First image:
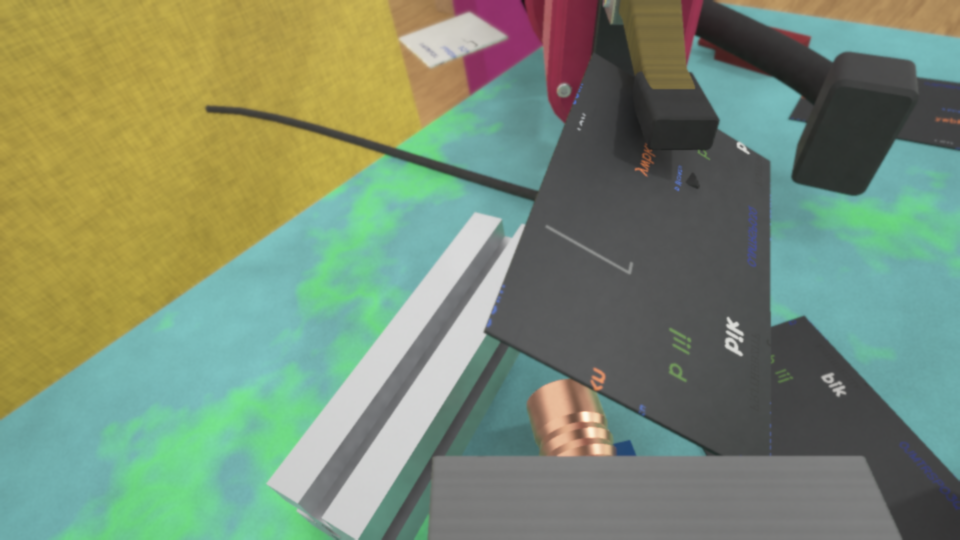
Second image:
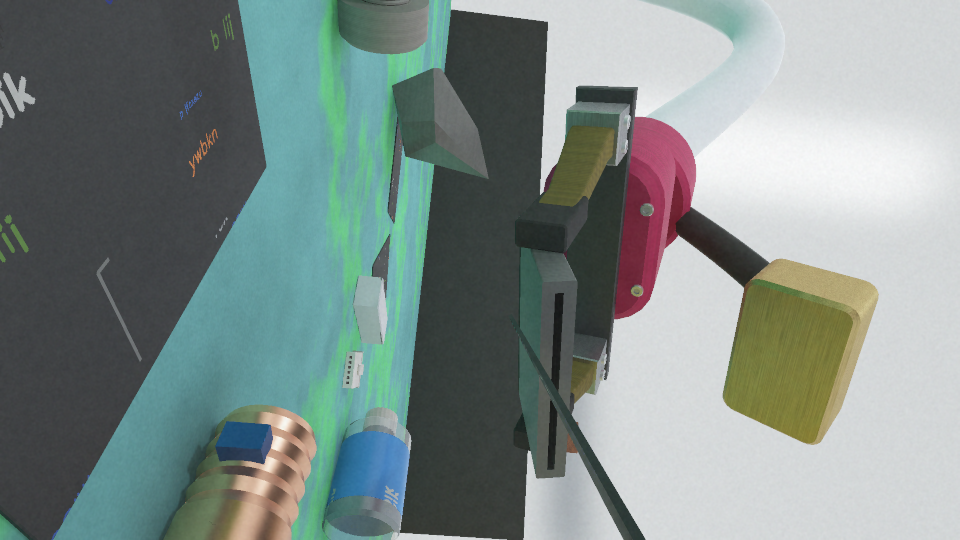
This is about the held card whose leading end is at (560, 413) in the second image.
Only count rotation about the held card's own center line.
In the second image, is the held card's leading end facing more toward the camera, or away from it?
away

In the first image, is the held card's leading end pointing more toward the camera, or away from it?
toward

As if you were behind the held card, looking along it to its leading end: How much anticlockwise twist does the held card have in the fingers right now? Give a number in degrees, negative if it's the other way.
27

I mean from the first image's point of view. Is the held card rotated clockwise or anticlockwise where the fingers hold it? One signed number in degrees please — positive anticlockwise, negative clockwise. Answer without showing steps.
-27

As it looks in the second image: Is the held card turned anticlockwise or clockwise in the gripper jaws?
anticlockwise
